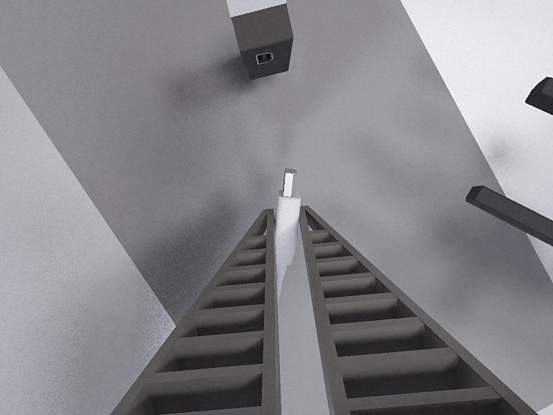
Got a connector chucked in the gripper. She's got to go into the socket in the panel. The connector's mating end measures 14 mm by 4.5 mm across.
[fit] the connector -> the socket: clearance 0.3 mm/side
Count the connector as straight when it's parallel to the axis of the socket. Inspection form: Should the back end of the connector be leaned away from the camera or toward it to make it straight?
The back end should be leaned 4° toward the camera.
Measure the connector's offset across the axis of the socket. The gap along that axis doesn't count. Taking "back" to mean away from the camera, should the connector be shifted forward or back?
back
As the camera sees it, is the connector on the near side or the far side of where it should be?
the near side
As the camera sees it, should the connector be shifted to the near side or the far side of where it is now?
the far side
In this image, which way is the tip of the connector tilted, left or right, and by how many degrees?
Right, 19 degrees
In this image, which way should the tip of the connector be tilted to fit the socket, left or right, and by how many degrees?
Left, 19 degrees
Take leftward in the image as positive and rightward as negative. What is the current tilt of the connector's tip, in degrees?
-19°
